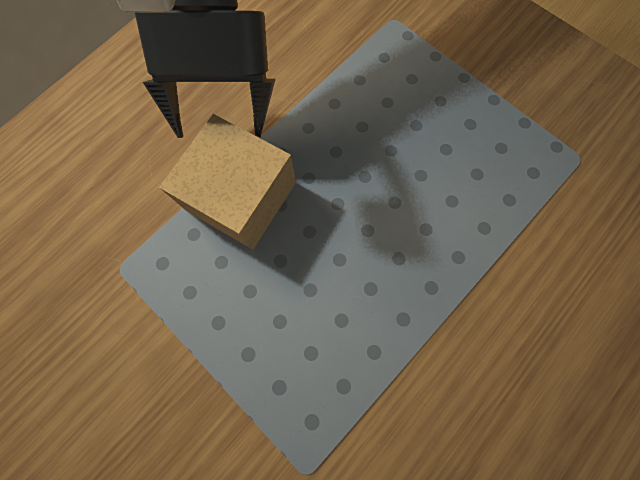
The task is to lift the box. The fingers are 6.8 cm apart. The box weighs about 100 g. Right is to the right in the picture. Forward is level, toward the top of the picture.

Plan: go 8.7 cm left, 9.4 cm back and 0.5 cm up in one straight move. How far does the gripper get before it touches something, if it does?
About 0.4 cm
